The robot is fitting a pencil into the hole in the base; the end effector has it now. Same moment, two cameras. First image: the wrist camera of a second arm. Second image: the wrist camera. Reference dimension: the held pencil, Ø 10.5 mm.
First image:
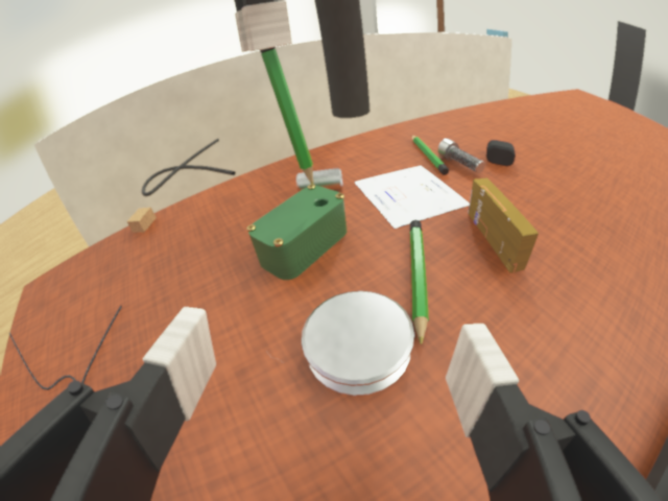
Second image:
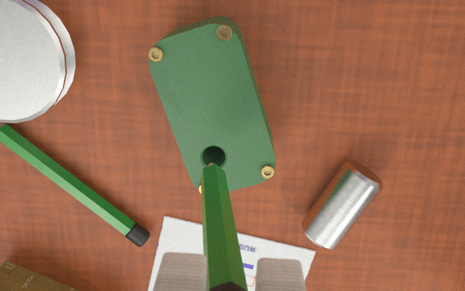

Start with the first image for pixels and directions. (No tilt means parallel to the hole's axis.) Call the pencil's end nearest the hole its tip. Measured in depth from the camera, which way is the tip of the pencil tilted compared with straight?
Toward the camera
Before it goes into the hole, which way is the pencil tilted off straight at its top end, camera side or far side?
Far side
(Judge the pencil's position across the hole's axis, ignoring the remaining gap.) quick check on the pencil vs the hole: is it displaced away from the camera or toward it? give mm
toward the camera, 1.5 mm
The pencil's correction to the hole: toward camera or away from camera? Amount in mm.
Away from camera, 1.5 mm.
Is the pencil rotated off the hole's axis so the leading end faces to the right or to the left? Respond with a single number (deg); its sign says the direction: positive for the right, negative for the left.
8
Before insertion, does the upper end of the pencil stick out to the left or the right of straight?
left
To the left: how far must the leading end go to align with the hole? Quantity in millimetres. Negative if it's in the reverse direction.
-3.8
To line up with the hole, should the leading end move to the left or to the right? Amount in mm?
3.8 mm right
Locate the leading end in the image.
(313, 185)
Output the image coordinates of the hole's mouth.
(320, 202)
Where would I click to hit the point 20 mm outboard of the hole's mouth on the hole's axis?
(317, 180)
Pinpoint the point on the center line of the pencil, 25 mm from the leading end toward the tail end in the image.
(303, 157)
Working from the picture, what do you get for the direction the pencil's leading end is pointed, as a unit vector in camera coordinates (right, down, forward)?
[0.25, 0.75, 0.61]
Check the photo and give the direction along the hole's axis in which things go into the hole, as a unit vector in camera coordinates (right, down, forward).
[0.11, 0.75, 0.66]
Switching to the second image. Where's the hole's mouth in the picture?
(213, 157)
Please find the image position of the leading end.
(211, 163)
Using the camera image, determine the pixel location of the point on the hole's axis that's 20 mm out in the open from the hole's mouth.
(210, 174)
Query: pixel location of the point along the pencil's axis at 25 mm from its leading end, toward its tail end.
(213, 182)
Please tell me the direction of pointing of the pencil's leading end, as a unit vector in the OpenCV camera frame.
[-0.08, -0.26, 0.96]
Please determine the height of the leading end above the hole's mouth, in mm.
16.9
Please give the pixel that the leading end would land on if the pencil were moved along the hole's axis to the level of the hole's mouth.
(214, 149)
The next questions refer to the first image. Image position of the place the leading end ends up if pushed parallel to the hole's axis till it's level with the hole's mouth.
(316, 203)
